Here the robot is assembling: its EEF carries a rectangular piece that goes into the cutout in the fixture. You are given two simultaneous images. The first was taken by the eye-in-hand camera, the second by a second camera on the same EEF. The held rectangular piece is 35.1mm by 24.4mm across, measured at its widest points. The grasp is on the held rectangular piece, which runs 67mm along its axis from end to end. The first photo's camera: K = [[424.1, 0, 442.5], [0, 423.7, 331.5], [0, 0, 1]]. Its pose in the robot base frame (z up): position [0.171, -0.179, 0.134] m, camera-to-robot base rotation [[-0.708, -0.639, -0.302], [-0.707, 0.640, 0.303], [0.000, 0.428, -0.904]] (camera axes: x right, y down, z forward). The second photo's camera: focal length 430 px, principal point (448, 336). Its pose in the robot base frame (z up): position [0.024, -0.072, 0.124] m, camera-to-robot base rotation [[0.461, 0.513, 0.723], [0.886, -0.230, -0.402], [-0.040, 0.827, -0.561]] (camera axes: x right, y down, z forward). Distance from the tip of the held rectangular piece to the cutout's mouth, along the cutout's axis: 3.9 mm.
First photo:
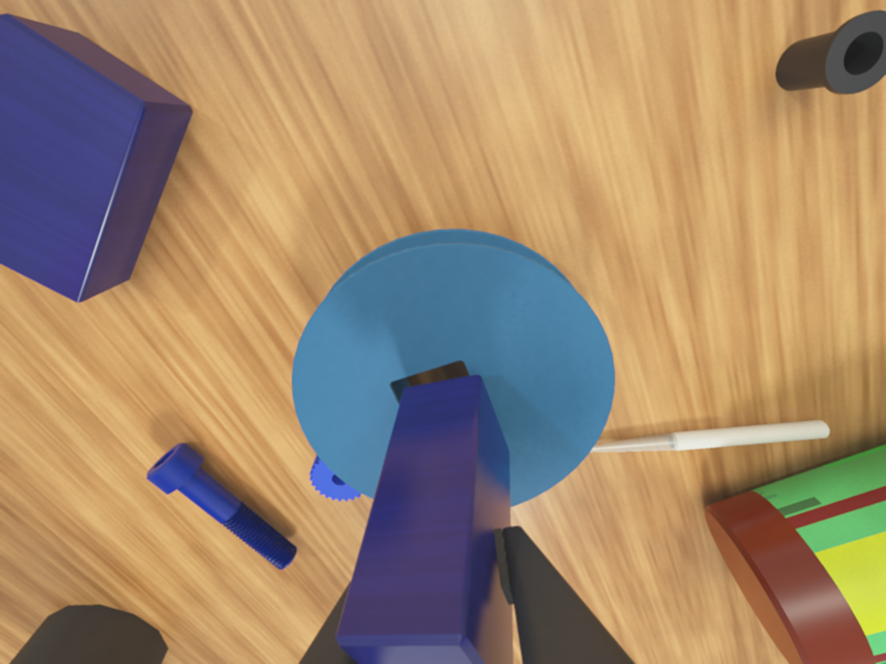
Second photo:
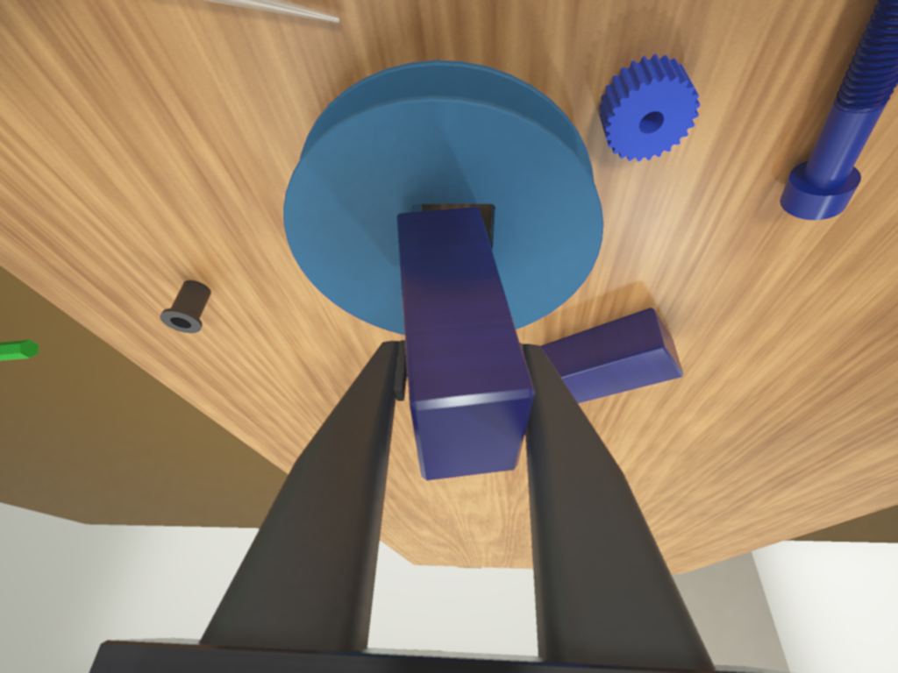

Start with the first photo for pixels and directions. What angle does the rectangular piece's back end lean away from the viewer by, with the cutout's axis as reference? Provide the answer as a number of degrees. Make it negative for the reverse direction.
10

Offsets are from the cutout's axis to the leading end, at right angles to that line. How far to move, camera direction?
1.1 mm away from the camera.

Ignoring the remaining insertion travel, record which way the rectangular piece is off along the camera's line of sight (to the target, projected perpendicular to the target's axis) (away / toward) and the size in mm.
Toward, 1.1 mm

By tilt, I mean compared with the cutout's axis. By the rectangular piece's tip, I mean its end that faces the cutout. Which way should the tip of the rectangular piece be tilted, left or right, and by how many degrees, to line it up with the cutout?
Left, 7 degrees

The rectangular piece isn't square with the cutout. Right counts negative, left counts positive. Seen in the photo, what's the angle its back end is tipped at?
7°
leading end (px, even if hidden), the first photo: (458, 419)
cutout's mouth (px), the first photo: (444, 415)
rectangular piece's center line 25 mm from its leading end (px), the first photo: (451, 488)
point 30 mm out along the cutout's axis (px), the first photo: (444, 484)
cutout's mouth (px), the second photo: (454, 248)
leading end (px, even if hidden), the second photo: (440, 255)
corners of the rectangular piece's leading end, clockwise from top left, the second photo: (400, 214), (475, 208), (472, 290), (410, 296)
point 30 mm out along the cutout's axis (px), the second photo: (451, 322)
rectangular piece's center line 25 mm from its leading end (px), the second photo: (449, 310)
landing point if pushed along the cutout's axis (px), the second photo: (440, 247)
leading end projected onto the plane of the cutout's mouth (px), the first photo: (458, 412)
